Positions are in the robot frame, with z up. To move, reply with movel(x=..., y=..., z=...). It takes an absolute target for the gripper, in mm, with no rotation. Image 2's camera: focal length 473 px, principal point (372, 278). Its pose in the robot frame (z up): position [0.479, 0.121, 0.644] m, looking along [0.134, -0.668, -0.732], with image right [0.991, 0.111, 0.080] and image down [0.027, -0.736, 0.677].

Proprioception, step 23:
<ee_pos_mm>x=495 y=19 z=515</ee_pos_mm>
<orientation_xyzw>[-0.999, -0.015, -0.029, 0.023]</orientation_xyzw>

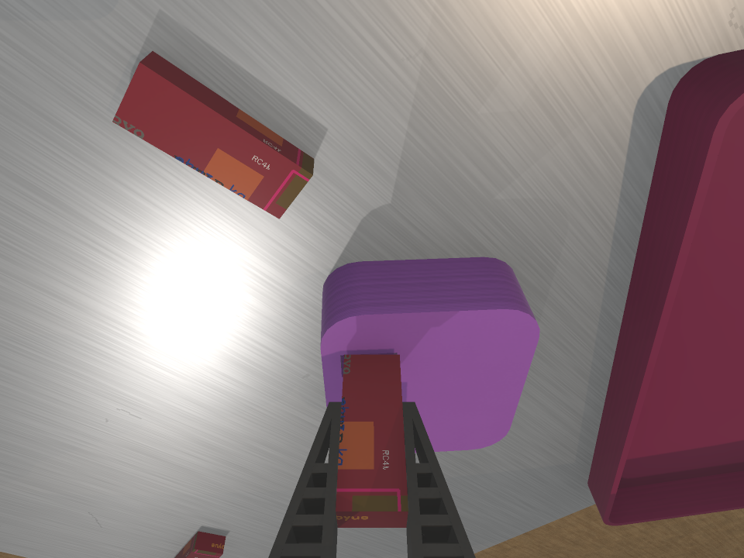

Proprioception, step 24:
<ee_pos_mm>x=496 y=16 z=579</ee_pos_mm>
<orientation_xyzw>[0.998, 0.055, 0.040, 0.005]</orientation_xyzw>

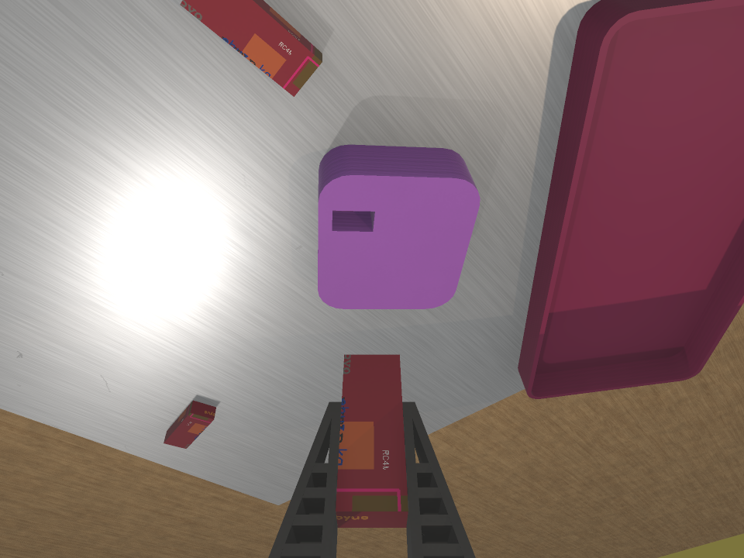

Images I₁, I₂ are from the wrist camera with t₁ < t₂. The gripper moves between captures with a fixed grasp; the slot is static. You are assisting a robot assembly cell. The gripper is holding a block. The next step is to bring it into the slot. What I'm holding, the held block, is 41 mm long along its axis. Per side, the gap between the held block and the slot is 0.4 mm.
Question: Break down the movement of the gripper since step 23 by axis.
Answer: x=1 y=-3 z=64
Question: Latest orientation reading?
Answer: [0.998, 0.055, 0.040, 0.005]
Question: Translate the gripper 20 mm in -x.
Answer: movel(x=476, y=16, z=579)
